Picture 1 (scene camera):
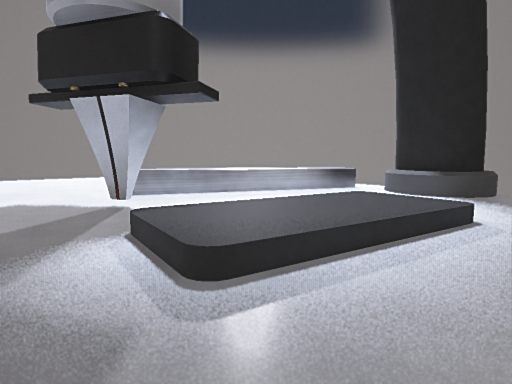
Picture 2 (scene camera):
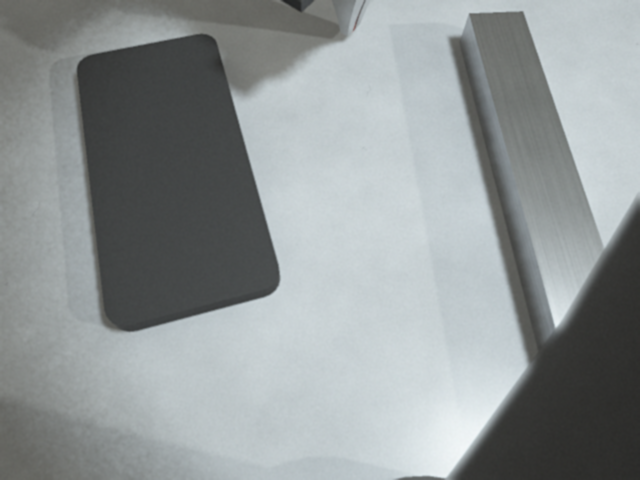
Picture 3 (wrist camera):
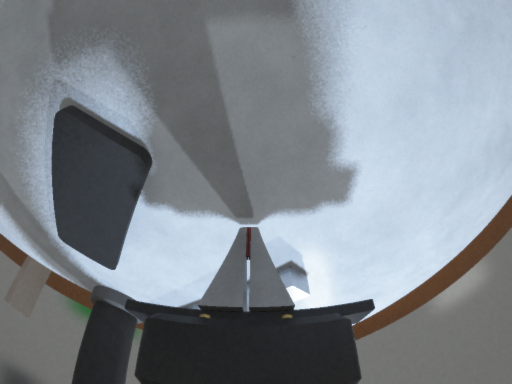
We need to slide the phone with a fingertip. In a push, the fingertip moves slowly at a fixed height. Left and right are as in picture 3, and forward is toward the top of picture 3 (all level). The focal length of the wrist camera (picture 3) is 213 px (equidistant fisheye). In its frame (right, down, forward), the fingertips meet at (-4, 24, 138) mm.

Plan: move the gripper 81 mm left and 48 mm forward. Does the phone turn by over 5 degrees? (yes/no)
yes

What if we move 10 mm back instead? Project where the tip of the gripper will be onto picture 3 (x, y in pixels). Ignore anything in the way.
(249, 239)
